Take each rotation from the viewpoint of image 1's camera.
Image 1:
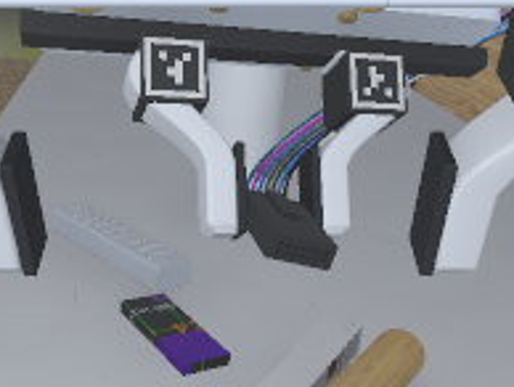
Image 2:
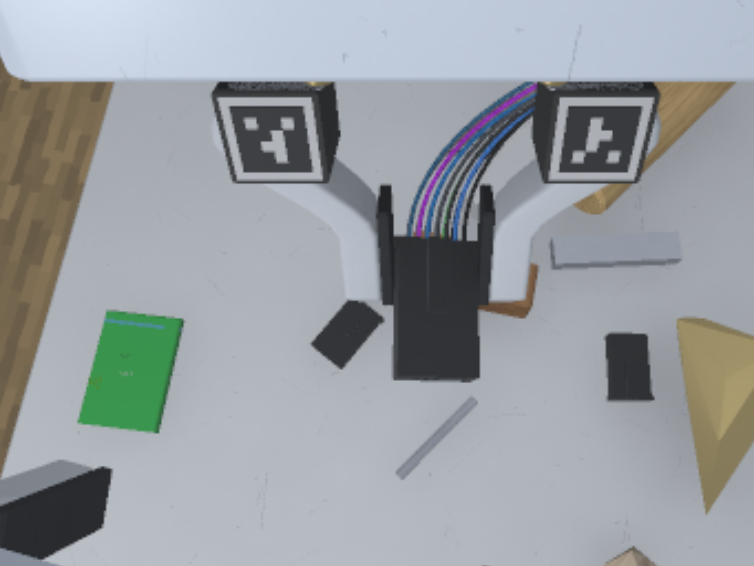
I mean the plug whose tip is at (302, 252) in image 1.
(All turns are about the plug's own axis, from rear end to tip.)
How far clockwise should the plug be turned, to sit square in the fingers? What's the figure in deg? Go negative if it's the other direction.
-12
